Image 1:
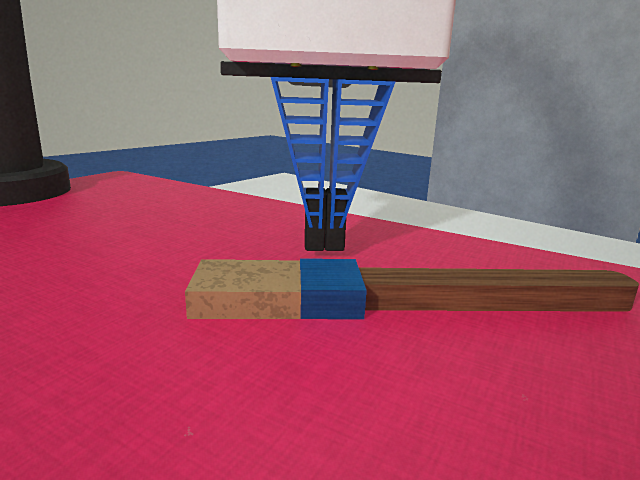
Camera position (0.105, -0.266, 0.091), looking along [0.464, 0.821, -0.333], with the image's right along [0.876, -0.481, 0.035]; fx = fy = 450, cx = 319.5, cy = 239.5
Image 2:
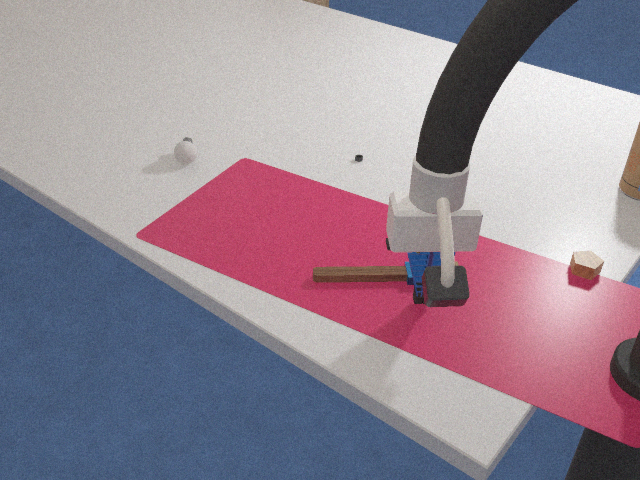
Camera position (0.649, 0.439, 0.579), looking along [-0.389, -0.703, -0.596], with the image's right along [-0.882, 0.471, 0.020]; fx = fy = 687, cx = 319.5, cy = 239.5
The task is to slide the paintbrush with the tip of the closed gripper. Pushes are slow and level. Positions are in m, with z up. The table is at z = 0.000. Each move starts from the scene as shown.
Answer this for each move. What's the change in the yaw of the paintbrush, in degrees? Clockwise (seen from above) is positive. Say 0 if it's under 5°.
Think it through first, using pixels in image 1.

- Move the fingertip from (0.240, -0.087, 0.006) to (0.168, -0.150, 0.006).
Center of mass: (386, 288)
Path: (375, 252) to (308, 343)
Looking along the push, its line passes 0.015 m right of the center of mass.
Pushing on the right turns it counterclockwise.
Answer: -32

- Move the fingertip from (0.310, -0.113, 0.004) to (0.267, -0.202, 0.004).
Center of mass: (386, 288)
Path: (505, 253) to (629, 354)
Looking along the push, its line passes 0.076 m left of the center of mass.
Pushing on the left turns it clockwise.
Answer: 31

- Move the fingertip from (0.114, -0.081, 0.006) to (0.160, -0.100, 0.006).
Center of mass: (386, 288)
Path: (115, 292) to (236, 290)
The line of the push goes through the center of mass.
That leaves almost no lever to turn it.
Answer: 0
